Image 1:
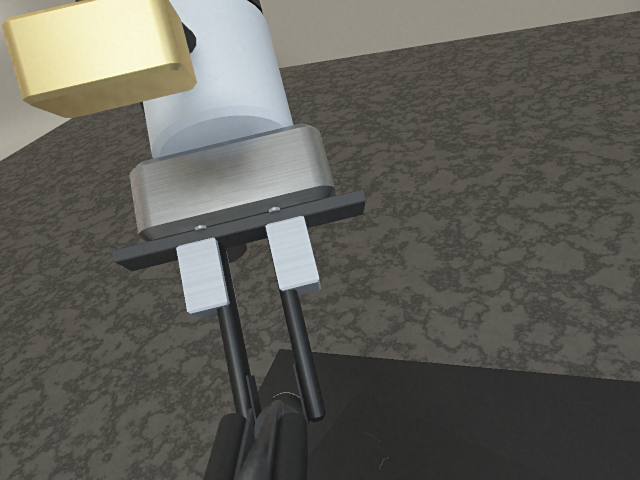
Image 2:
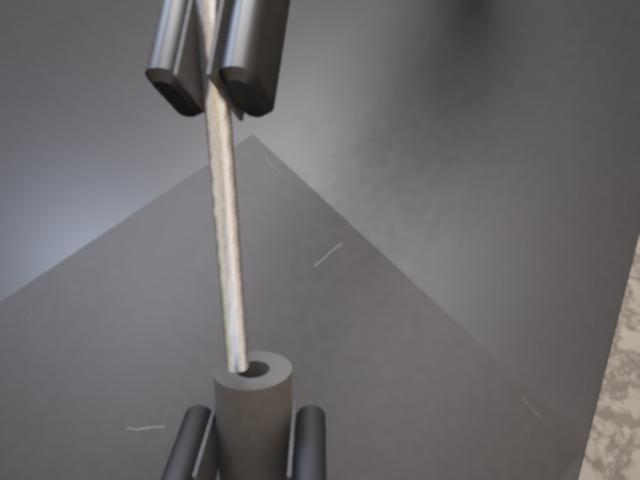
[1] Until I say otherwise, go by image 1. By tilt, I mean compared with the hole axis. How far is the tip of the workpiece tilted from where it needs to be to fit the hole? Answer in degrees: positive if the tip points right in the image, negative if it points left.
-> -2°
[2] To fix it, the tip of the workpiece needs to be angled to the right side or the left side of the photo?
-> It needs to be angled to the right side.
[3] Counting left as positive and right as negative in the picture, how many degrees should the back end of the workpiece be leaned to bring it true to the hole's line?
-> 2°
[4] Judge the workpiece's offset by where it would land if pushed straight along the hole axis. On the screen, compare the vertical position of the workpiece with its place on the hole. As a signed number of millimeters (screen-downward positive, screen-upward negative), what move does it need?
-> +9.3 mm
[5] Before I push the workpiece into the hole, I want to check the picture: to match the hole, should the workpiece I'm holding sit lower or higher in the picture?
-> lower
